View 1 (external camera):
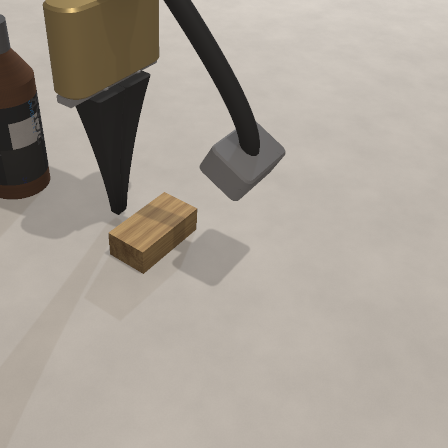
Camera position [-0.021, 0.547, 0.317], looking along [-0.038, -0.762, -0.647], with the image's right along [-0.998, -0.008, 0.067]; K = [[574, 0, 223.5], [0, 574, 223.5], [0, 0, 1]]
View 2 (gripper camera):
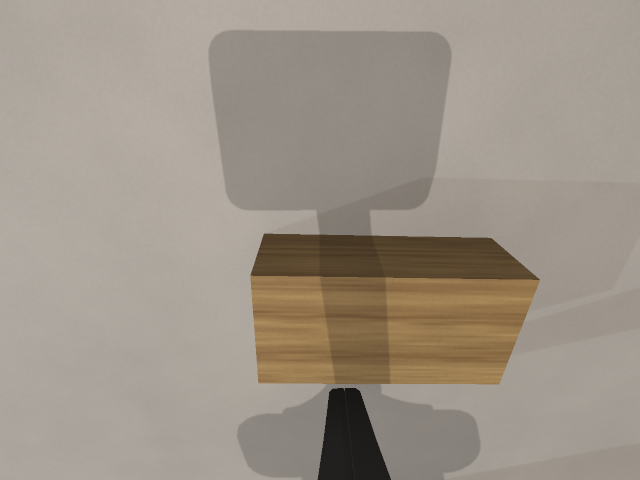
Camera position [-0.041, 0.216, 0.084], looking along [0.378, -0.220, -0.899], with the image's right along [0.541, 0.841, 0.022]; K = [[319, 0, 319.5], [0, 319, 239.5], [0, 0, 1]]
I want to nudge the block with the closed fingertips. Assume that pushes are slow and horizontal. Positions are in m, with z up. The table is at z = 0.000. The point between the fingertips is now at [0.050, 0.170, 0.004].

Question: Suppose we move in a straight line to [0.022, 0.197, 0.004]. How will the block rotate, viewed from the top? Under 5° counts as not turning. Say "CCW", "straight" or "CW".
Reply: straight
